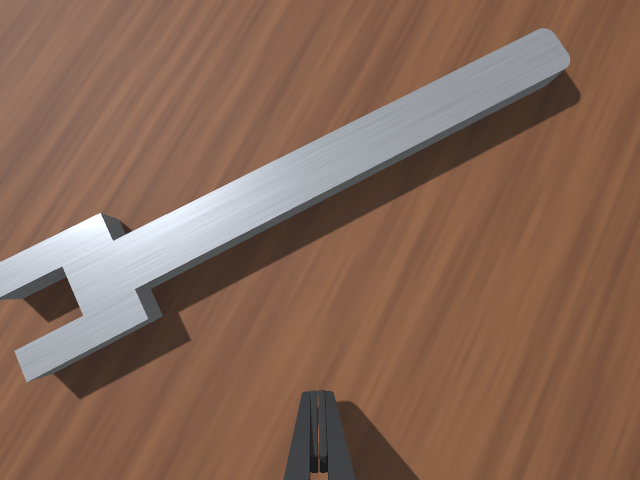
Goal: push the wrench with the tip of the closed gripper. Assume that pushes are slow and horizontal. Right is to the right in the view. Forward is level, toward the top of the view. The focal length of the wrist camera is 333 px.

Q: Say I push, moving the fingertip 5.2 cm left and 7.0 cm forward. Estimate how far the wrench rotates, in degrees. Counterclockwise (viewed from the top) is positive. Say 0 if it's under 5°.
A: -19

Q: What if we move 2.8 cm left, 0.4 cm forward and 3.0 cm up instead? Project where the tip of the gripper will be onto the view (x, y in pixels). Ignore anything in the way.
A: (185, 424)

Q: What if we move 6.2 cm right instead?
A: (524, 397)
